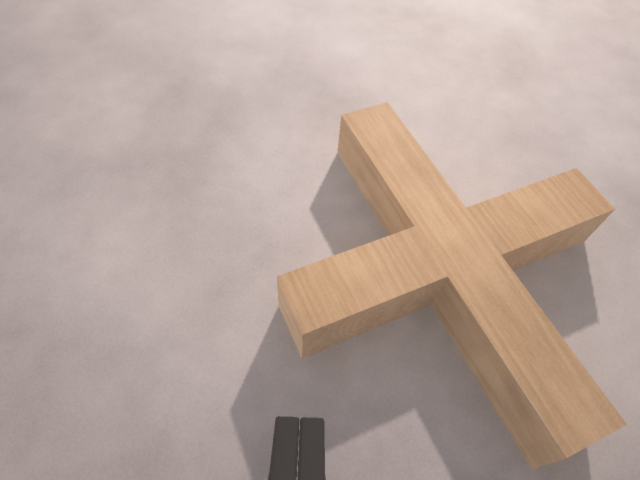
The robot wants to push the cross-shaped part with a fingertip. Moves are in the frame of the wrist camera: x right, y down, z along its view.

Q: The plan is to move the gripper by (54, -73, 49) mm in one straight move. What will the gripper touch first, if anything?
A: The cross-shaped part

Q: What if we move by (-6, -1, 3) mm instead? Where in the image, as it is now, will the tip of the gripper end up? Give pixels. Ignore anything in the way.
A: (280, 418)
